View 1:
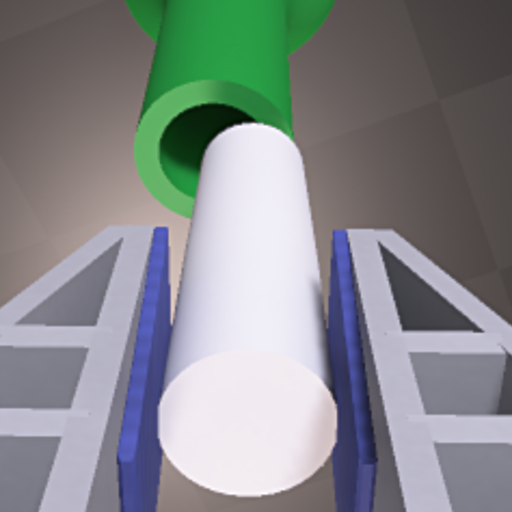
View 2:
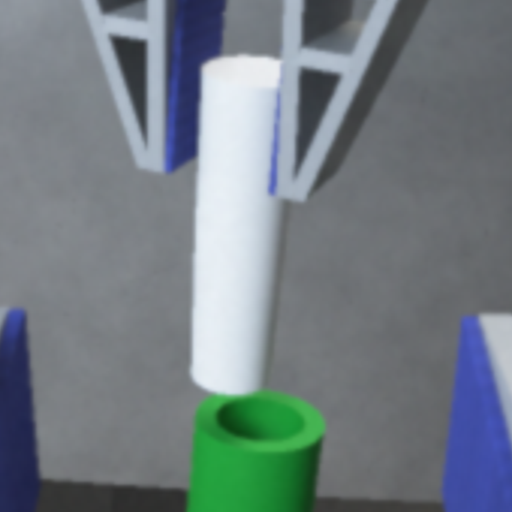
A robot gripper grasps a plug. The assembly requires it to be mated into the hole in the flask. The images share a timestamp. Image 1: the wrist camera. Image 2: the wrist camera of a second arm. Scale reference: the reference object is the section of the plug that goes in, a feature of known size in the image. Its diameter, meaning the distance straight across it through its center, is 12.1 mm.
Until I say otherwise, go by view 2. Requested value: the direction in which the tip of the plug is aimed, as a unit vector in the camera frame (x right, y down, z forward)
[-0.07, 0.90, 0.42]
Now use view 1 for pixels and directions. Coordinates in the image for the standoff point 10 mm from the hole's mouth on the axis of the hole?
(210, 197)
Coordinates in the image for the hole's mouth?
(214, 153)
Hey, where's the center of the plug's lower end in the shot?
(252, 170)
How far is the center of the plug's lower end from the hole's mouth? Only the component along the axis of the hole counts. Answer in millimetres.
6.5 mm
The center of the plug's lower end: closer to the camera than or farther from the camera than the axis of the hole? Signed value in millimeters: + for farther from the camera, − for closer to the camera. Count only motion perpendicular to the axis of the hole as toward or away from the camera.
-1.6
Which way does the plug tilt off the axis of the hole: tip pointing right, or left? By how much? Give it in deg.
0 degrees
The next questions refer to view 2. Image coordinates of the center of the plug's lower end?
(231, 374)
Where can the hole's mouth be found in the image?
(260, 419)
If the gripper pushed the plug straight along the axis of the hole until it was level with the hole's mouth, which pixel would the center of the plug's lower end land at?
(227, 415)
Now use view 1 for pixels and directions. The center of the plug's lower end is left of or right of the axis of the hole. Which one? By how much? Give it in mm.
4.3 mm right
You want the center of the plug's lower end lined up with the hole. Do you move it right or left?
left
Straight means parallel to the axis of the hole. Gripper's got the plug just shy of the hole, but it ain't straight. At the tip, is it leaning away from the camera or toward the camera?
Away
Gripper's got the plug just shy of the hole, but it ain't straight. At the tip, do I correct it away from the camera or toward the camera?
Toward
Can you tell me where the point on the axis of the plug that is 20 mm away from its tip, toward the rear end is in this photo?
(250, 263)
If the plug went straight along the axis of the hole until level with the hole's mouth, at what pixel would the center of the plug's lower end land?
(252, 143)
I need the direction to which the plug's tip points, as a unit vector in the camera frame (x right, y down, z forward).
[0.01, -0.43, 0.90]
